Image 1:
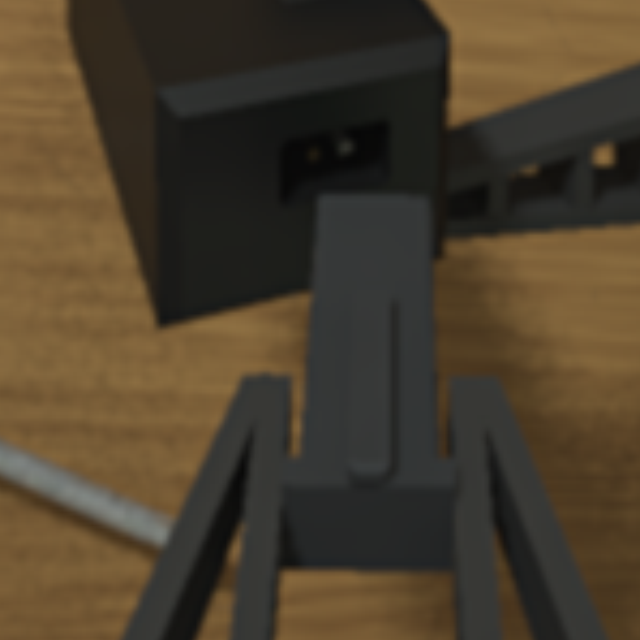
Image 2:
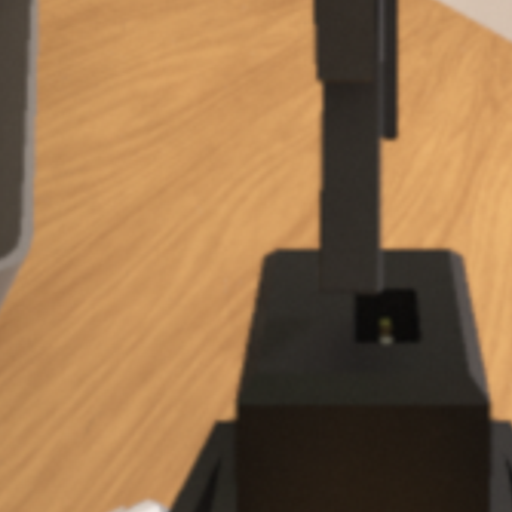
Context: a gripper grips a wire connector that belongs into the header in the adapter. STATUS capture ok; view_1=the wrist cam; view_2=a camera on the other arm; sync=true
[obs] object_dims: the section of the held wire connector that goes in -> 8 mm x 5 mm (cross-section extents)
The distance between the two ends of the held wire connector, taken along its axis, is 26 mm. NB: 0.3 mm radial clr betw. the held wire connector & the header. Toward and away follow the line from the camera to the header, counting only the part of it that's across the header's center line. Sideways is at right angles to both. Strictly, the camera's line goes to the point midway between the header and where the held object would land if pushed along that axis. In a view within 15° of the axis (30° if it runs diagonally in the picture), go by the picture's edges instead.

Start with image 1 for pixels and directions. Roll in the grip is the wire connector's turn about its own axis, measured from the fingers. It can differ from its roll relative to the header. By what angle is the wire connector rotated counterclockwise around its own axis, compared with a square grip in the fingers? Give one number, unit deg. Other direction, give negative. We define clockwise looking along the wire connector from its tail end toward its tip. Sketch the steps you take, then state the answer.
Across its tip, its midline runs from [318, 222] to [429, 224]
Square in the fingers, that would run from [318, 222] to [429, 224]
So it's rolled about 0°
Final answer: 0
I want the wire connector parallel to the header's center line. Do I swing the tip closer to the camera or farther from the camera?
closer
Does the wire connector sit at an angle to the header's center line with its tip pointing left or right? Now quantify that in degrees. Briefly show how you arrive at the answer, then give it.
Tip at [373, 223]
20 mm back along its center line: [369, 447]
If it were straight, that would be at [490, 434]
The difference has a component of 113.1 px left
At about 17.79 px/mm, that's 113.1 / 17.79 = 6.4 mm
Its tail end leans asin(6.4 / 20) = 19° that way, so its tip points right
Final answer: right, 19 degrees
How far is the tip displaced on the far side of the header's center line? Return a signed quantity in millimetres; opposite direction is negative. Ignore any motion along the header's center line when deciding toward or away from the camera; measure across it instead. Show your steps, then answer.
Image 1: tip at [373, 223], header at [336, 163]
Image 2: tip at [349, 286], header at [386, 314]
Let g be the gap along the axis, d the offset away from image 1's camera, and s the offset to the right in image 1
s ≈ 0.3 mm
In image 1 it looks 4.8 mm out along the axis: 0.63 g + 0.78 d = 4.8
In image 2 it looks 2.1 mm out along the axis: 0.87 g - 0.23 d - 0.45 s = 2.1
Solving: g = 3.5 mm, d = 3.4 mm
Final answer: 3.4
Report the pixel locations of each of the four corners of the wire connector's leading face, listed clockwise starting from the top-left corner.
[318, 191], [430, 193], [428, 255], [317, 253]
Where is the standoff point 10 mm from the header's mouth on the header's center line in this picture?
[384, 251]
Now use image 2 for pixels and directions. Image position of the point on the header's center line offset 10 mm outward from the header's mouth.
[386, 199]
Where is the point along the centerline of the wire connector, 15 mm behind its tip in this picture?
[352, 97]
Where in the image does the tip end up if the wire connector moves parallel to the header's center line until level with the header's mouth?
[350, 326]
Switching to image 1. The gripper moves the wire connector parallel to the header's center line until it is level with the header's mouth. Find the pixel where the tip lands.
[357, 194]
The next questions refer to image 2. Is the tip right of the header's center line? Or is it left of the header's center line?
left
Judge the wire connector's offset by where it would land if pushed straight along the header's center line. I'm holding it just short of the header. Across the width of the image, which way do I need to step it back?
To the right.
